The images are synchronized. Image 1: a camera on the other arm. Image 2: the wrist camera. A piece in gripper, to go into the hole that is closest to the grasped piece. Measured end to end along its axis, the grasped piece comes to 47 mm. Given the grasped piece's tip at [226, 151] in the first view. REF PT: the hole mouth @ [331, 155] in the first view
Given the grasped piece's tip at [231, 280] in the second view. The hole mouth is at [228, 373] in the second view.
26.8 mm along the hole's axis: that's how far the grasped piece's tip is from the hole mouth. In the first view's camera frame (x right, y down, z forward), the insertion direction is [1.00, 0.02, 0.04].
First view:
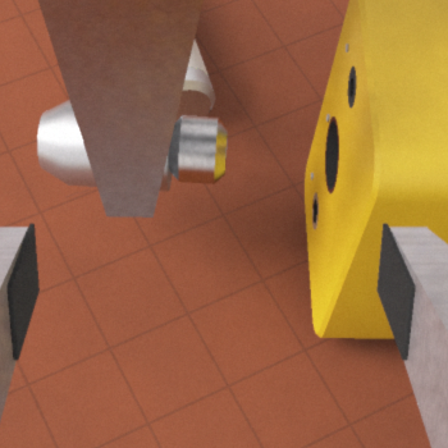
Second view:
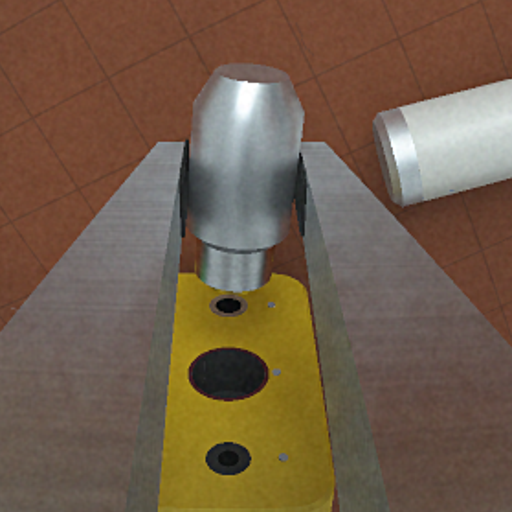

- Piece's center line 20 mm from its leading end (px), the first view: [147, 146]
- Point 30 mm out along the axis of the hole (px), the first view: [213, 152]
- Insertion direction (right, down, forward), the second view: [0.00, 0.90, 0.44]
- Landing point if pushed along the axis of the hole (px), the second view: [231, 371]
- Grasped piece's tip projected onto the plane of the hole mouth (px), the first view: [331, 153]
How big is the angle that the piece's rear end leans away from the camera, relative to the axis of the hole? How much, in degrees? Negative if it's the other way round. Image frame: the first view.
5.1
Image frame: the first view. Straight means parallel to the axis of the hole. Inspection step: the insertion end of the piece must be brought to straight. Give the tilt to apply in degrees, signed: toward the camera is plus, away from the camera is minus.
-5.1°
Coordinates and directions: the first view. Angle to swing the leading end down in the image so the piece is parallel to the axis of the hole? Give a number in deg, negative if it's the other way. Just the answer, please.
-2.2
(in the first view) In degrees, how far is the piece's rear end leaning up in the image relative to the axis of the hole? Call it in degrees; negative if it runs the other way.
2.2
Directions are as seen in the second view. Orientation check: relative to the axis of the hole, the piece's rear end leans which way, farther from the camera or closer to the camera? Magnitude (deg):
3.0° farther
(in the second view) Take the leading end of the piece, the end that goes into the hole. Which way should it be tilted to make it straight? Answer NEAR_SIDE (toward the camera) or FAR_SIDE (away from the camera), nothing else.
FAR_SIDE
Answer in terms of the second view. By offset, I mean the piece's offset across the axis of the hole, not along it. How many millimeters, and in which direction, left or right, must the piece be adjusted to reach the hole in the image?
0.8 mm, left
